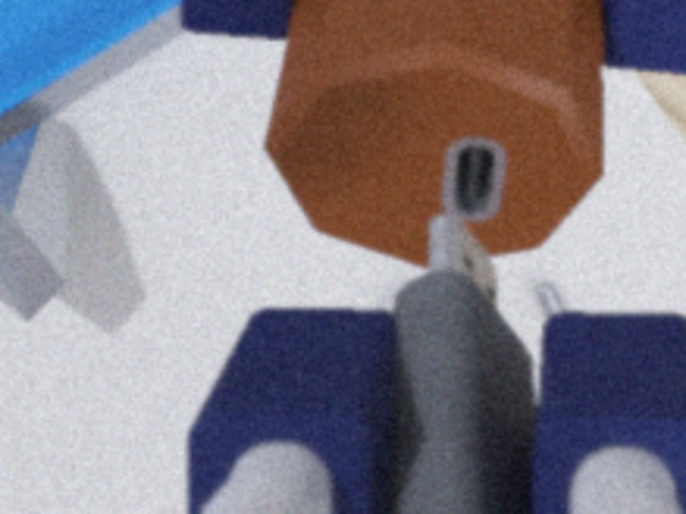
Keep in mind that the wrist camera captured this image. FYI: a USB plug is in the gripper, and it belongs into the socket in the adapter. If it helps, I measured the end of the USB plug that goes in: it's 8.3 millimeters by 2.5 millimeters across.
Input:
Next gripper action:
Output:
Swing the USB plug's rear end 5° left and 3° away from the camera, pivoting on its leading end. Twist it 31° clockwise, as seen from its rear end. Move the USB plug 5.5 mm away from the camera. Then push it straight in.

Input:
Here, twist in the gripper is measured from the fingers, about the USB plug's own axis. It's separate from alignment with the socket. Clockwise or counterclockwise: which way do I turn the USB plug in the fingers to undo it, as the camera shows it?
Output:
clockwise

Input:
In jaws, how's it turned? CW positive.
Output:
-25°

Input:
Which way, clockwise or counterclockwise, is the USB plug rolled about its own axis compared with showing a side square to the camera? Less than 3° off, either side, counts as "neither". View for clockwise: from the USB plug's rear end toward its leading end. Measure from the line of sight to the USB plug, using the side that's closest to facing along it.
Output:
counterclockwise

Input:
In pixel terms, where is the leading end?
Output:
(463, 245)

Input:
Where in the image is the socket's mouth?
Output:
(473, 180)

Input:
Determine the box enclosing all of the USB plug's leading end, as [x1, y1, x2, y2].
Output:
[428, 212, 496, 277]

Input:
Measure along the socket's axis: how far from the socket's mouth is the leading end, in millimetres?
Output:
10.4 mm

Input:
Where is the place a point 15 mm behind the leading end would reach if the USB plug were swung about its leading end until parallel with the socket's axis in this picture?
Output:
(447, 436)

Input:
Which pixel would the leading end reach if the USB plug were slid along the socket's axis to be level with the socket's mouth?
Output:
(471, 135)

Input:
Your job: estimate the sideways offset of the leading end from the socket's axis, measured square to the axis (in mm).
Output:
5.5
